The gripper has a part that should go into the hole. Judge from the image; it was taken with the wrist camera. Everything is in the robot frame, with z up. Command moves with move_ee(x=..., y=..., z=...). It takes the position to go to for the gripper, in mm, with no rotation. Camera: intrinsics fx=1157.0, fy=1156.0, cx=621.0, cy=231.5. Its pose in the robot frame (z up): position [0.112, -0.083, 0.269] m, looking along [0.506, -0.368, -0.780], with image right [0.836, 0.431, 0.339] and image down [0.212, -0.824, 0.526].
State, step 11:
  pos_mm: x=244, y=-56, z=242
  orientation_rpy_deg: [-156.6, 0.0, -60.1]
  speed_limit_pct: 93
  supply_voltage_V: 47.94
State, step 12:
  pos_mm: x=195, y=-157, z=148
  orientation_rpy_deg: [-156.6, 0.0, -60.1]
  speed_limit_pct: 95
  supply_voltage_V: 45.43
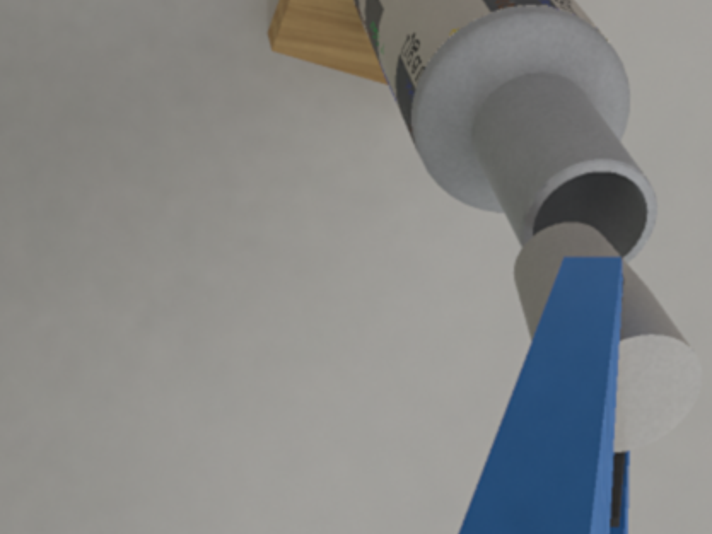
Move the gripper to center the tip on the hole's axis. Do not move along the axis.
move_ee(x=200, y=-152, z=148)

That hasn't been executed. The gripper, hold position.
move_ee(x=195, y=-157, z=148)
